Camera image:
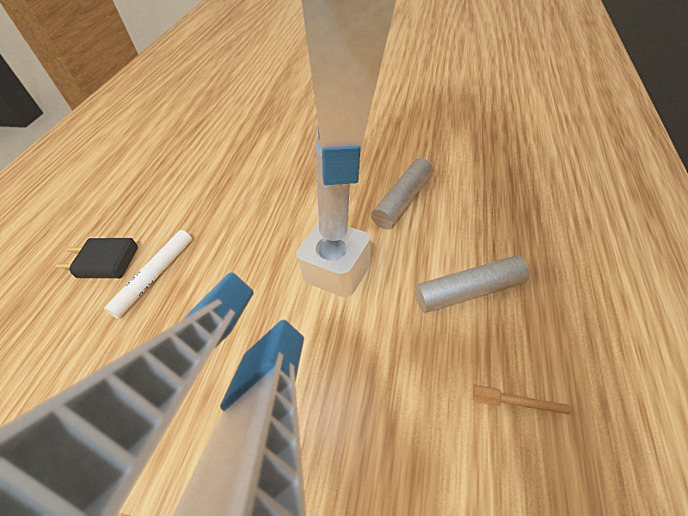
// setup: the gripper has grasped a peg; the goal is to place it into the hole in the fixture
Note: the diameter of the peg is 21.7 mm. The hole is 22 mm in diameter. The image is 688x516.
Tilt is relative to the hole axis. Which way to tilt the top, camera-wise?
Away from the camera.
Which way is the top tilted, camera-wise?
Toward the camera.
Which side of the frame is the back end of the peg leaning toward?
Right
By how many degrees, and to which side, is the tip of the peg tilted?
6° to the left
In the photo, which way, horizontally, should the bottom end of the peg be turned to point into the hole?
Right
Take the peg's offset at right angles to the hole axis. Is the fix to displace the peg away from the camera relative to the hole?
No
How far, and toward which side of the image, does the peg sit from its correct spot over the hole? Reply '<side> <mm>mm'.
right 3mm
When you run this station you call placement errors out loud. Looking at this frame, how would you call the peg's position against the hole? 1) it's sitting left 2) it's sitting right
2
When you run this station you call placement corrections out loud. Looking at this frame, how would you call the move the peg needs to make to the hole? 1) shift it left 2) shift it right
1
